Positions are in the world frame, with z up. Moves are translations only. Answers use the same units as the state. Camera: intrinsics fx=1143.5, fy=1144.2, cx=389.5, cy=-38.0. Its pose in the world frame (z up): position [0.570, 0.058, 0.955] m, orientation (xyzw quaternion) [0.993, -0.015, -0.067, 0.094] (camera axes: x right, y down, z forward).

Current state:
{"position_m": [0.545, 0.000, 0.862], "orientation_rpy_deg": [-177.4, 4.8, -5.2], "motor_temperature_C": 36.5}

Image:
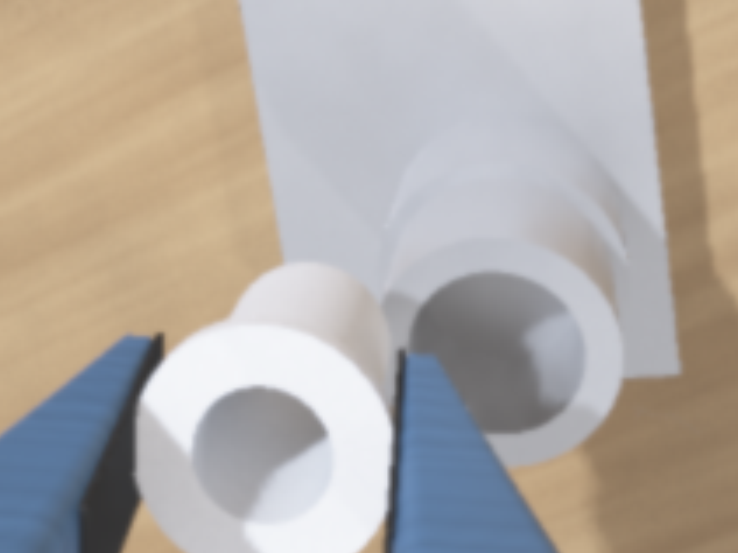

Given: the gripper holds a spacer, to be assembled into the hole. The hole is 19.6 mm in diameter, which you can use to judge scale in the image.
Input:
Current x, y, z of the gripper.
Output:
[0.545, 0.000, 0.862]
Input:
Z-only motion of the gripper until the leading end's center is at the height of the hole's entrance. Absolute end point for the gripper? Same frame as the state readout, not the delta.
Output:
[0.545, 0.000, 0.852]
